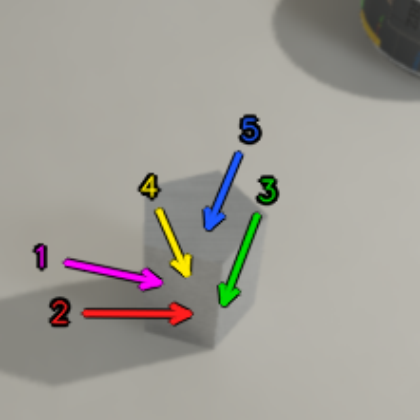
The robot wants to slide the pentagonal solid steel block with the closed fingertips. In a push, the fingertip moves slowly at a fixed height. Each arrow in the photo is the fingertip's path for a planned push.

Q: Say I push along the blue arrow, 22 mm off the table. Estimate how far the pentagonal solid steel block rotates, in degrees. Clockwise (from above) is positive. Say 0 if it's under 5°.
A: 0

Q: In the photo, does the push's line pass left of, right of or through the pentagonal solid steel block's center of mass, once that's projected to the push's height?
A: Through it

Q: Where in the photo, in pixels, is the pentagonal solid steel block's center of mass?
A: (196, 262)

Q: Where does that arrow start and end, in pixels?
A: From (238, 154) to (208, 227)
